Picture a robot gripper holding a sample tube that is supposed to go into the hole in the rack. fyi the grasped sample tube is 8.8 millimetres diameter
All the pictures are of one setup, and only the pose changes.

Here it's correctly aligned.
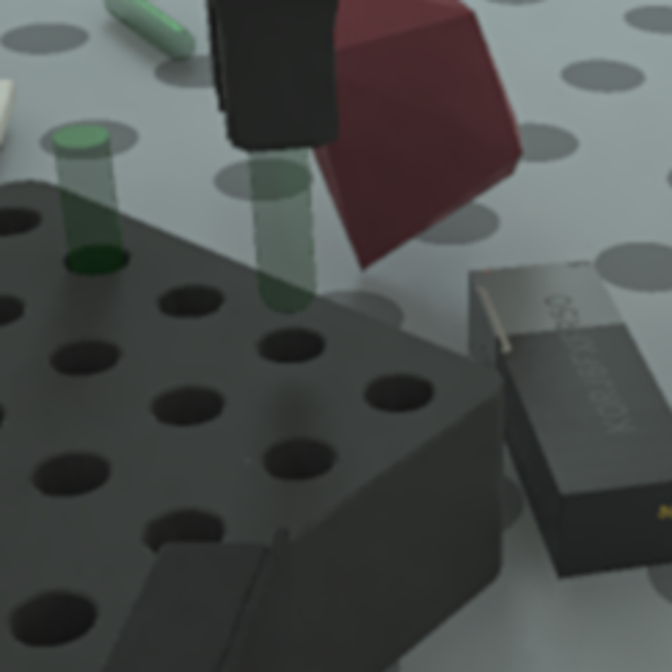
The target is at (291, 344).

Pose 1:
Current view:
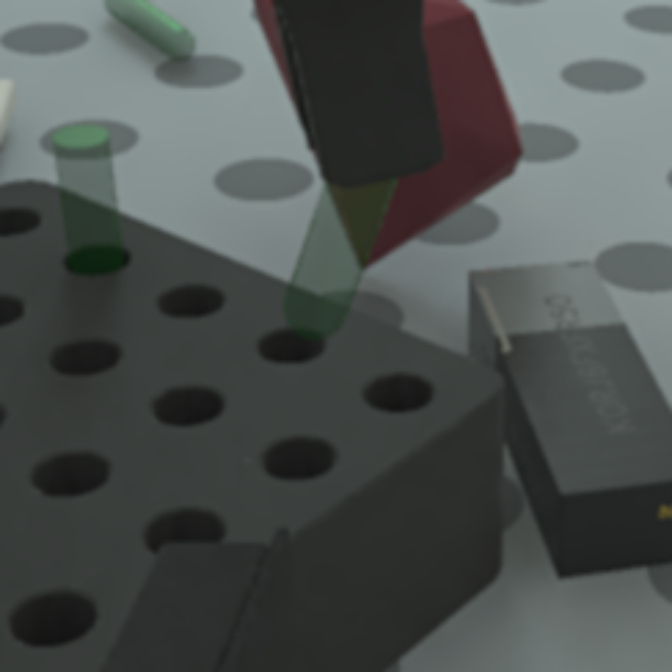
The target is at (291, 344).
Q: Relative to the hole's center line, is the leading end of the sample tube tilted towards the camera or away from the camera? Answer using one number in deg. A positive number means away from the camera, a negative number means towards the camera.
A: 10
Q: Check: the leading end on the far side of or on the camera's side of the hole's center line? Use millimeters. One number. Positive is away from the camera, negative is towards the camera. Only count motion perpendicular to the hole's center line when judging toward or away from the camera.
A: -25.7
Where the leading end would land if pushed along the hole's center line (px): (313, 434)
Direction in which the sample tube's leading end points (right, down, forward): [-0.38, 0.71, 0.59]
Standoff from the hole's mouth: 17.9 mm

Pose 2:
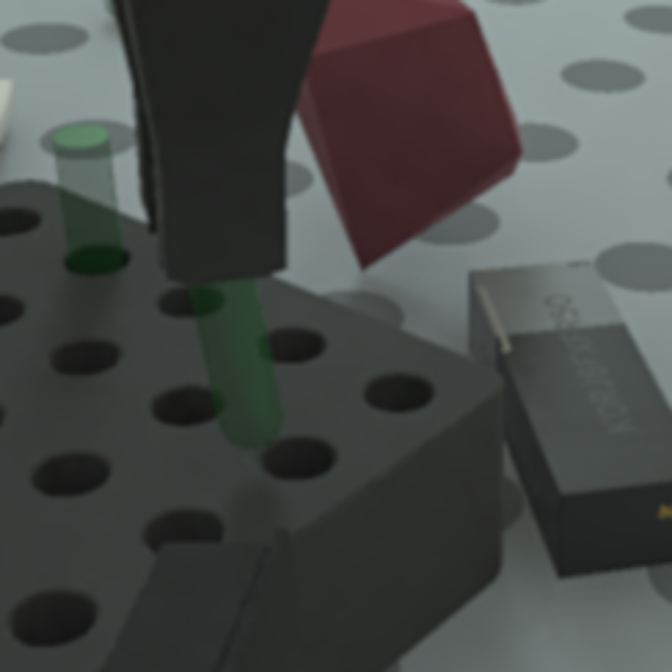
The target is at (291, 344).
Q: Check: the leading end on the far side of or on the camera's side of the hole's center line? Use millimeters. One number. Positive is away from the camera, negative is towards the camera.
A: -31.5
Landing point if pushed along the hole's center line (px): (257, 461)
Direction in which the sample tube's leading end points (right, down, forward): [0.04, 0.83, 0.56]
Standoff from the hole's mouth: 3.3 mm
